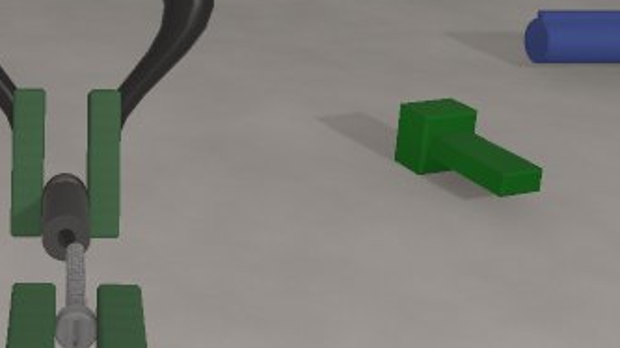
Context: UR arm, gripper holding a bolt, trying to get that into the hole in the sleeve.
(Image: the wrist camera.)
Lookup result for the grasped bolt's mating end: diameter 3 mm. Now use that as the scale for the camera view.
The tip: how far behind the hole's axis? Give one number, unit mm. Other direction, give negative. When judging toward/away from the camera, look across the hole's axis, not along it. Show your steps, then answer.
Tip at [75, 250], hole at [66, 238]
Gap along the axis ≈ 10.7 mm
Pushed straight in, it lands at [74, 225]
Its miss has a component of 12.4 px toward the viewer
Scale that way ≈ 5.49 px/mm
Offset = 12.4 / 5.49 = 2.3 mm
Answer: -2.3
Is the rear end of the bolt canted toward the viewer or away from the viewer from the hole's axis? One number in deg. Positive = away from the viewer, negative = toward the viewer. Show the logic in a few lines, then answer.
Tip at [75, 250]
20 mm back along its center line: [75, 310]
If it were straight, that would be at [78, 308]
The difference has a component of 1.3 px away from the viewer
At about 6.67 px/mm, that's 1.3 / 6.67 = 0.2 mm
Its rear end leans asin(0.2 / 20) = 1° that way, so its tip points toward the viewer
Answer: 1
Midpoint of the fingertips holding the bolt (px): [76, 310]
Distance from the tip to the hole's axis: 2.7 mm
